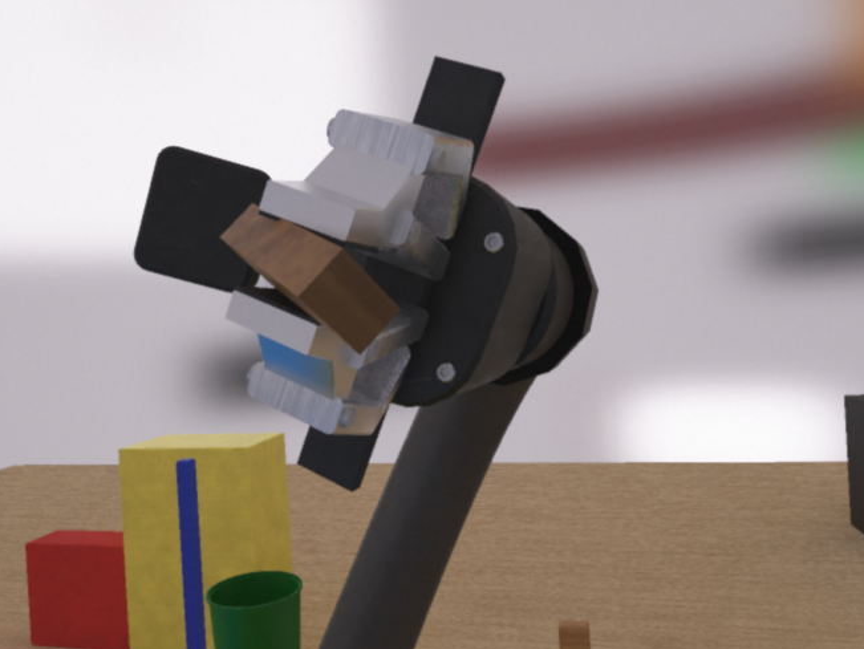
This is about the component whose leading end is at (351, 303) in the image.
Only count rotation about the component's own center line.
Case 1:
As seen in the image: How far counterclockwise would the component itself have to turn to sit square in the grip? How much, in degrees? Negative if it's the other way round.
27
